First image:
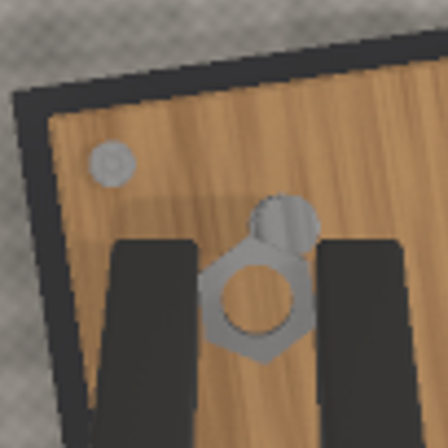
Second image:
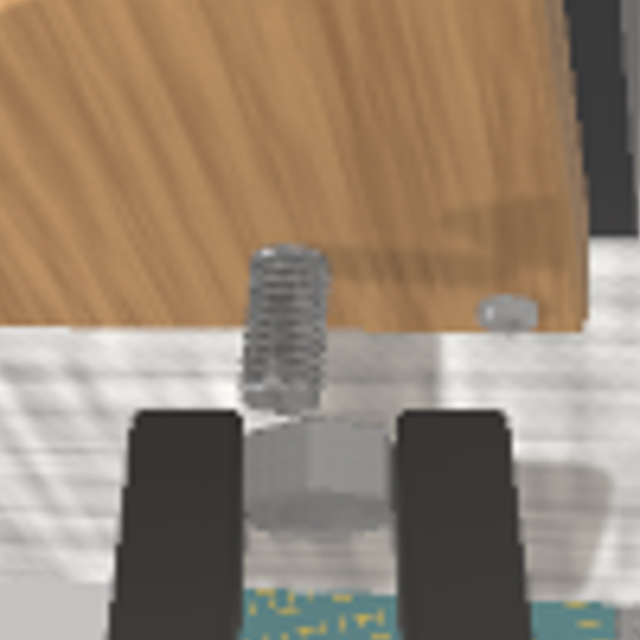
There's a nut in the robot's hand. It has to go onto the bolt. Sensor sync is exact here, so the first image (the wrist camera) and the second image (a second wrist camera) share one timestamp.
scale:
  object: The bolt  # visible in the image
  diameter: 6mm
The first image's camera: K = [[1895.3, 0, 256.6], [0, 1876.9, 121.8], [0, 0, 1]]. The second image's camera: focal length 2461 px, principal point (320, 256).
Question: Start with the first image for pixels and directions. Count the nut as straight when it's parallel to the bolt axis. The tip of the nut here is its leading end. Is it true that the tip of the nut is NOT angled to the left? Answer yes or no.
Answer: yes
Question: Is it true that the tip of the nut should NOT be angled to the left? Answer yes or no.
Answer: no
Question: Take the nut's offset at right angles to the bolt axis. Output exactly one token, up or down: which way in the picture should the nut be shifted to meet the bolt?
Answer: up
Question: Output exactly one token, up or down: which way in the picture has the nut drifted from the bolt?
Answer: down
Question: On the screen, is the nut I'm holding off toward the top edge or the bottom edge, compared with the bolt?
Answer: bottom
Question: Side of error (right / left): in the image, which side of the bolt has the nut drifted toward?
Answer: Left
